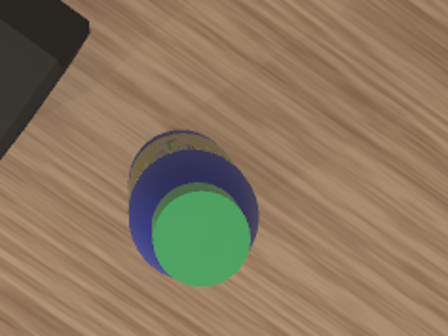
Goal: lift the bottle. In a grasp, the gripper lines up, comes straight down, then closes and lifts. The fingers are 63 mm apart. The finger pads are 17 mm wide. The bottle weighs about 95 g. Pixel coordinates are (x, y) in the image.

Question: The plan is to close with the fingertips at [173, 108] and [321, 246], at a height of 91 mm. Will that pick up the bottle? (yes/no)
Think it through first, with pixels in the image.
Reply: Way in: clear.
The fingers overlap it by 23 mm from their tips.
They meet a corner or a slope.
That's too steep for friction to hold.
Answer: no
